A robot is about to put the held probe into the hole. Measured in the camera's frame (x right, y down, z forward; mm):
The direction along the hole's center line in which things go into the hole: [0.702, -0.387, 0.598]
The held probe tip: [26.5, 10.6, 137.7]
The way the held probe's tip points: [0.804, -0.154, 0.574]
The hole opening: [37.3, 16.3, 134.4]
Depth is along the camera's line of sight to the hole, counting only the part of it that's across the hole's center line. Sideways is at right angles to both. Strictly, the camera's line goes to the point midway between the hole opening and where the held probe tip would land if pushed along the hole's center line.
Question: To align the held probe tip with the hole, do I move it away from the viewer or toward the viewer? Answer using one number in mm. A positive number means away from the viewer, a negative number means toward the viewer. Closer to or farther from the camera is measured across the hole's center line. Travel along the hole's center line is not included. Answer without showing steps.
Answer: -3.6

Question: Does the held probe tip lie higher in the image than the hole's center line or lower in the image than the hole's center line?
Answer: Higher

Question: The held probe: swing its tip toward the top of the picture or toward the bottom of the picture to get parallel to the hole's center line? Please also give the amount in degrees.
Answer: Up, 14°
